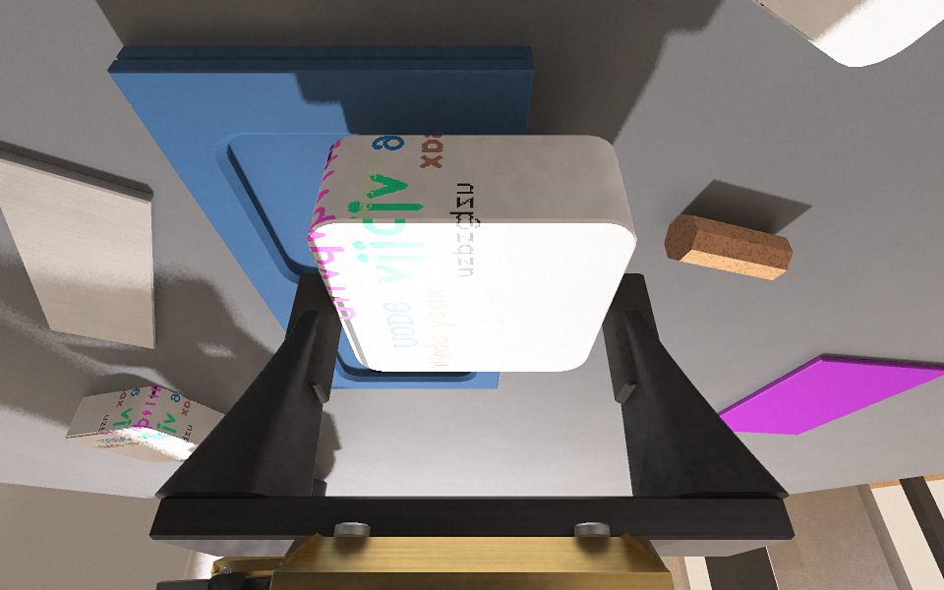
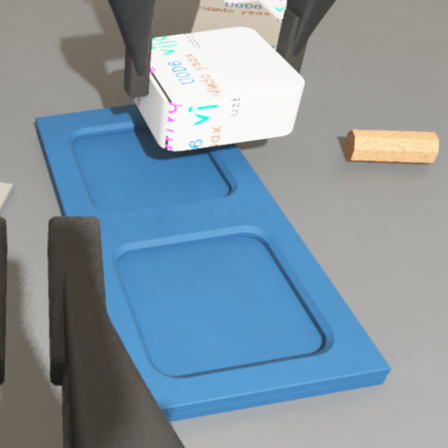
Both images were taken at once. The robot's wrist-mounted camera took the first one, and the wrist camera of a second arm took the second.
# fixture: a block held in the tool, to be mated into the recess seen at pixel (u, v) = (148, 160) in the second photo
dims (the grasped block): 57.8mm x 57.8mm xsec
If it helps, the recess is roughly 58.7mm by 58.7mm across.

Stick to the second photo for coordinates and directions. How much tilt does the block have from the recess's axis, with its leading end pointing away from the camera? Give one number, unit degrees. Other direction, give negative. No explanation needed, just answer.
-1.3
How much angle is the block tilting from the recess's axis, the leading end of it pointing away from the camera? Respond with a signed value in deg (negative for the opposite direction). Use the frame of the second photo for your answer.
-1.3
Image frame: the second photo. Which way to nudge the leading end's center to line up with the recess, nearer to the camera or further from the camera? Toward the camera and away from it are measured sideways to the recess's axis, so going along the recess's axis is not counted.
nearer
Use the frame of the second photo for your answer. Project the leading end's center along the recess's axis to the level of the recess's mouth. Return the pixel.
(201, 134)
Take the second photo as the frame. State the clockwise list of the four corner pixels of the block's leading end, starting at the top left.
(125, 85), (242, 69), (298, 134), (163, 153)
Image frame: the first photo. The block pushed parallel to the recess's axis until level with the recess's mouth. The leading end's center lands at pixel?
(471, 192)
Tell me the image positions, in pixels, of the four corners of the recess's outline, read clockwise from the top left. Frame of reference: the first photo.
(212, 140), (472, 139), (472, 284), (293, 284)
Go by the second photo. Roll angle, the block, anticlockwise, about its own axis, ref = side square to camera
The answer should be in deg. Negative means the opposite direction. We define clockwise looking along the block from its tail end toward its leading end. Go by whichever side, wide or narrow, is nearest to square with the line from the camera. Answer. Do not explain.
24.8
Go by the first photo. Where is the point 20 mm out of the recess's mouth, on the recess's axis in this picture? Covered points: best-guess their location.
(357, 285)
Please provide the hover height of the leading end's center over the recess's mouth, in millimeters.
14.0 mm
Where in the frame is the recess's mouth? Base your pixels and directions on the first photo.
(366, 225)
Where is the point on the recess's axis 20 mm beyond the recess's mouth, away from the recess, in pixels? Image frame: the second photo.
(151, 121)
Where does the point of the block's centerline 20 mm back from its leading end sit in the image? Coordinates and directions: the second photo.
(212, 66)
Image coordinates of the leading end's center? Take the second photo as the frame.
(206, 108)
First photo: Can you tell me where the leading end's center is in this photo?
(472, 234)
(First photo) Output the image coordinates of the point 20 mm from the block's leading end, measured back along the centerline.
(472, 304)
